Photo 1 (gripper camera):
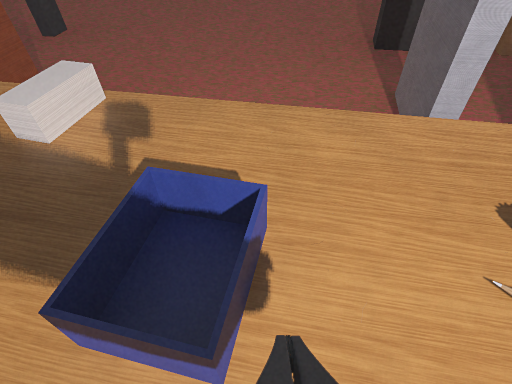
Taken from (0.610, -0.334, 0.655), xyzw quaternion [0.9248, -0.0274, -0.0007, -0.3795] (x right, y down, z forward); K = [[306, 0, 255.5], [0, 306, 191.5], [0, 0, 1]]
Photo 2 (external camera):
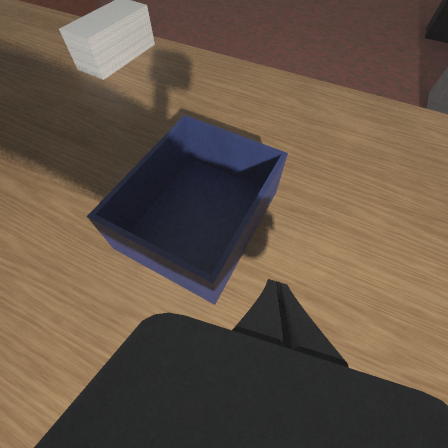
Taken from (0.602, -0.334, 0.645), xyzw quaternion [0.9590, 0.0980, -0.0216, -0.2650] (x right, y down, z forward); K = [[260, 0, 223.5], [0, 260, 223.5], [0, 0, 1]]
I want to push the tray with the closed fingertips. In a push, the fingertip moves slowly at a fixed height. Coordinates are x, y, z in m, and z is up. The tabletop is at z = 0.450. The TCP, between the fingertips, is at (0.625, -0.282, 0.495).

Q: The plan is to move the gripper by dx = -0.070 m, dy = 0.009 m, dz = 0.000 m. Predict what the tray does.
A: It slides, and turns clockwise by about 25° (seen from above).

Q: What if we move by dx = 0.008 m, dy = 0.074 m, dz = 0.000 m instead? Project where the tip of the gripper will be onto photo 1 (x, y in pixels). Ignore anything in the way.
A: (285, 222)

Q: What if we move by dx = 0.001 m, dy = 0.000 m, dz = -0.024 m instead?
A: (287, 356)

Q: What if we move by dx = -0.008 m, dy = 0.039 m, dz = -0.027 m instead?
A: (266, 292)

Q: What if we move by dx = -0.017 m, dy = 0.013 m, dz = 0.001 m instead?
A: (253, 317)

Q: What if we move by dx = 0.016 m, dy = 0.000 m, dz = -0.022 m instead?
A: (315, 354)

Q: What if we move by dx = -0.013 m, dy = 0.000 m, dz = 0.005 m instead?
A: (262, 339)
